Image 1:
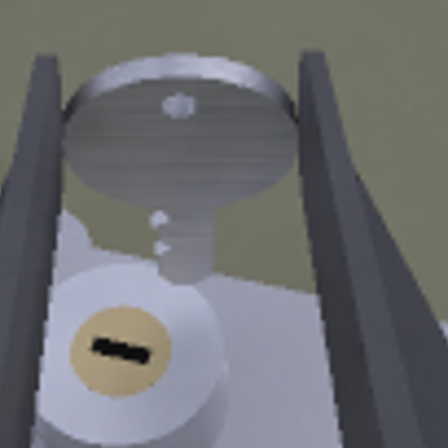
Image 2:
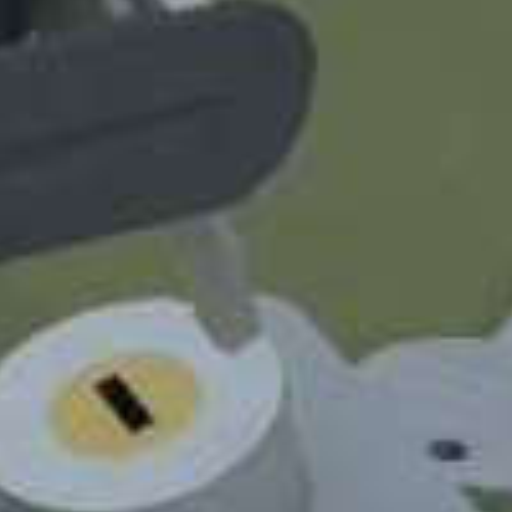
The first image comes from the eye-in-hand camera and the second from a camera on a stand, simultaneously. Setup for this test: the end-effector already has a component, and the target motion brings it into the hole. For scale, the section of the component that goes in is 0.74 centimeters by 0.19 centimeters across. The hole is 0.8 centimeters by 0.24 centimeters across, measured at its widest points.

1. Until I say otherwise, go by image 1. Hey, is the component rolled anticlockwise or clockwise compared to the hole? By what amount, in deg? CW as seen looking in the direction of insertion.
anticlockwise, 16°

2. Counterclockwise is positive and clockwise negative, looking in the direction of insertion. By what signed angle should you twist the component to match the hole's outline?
-16°

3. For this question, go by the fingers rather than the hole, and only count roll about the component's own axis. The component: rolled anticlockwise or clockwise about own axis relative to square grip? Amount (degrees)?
clockwise, 1°

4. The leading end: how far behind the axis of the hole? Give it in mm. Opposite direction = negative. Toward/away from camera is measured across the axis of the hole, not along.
+4.9

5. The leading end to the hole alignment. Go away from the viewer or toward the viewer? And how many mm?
toward, 4.9 mm

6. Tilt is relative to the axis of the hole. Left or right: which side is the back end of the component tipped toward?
Right

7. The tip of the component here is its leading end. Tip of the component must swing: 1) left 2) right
2

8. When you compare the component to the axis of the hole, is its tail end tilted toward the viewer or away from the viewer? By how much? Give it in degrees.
toward, 2°

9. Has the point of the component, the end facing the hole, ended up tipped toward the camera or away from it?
Away from it
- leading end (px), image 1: (183, 279)
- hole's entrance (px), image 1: (120, 350)
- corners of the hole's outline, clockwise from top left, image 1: (95, 336), (152, 349), (147, 365), (89, 352)
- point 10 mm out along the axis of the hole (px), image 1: (113, 312)
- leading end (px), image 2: (231, 344)
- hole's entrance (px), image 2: (124, 404)
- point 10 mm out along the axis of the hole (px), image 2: (98, 320)
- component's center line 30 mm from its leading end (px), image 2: (159, 92)
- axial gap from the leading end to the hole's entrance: 6.9 mm
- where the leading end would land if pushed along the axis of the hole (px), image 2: (247, 402)
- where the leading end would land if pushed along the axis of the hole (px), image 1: (186, 306)

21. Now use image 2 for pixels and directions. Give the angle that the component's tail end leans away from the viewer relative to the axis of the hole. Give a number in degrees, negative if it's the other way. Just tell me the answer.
-4
